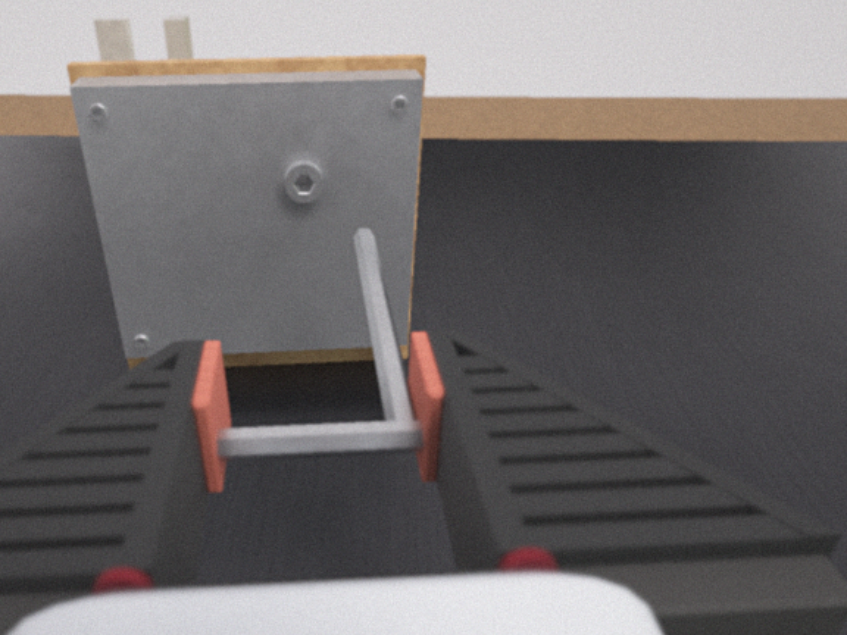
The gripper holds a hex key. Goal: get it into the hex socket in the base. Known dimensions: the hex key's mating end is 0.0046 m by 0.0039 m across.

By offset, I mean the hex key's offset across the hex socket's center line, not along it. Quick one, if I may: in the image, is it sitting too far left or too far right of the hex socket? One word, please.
right

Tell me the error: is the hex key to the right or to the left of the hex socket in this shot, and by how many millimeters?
To the right, 11.1 millimeters

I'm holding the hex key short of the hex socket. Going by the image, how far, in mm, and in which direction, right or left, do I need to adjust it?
11.1 mm, left

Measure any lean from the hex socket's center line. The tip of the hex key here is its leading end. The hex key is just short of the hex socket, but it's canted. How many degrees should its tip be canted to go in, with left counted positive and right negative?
+2°

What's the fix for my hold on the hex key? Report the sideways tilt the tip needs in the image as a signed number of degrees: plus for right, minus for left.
-2°

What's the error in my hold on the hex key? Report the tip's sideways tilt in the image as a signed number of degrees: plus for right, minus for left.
2°

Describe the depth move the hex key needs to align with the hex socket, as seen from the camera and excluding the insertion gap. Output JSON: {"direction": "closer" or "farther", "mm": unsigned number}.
{"direction": "closer", "mm": 7.2}
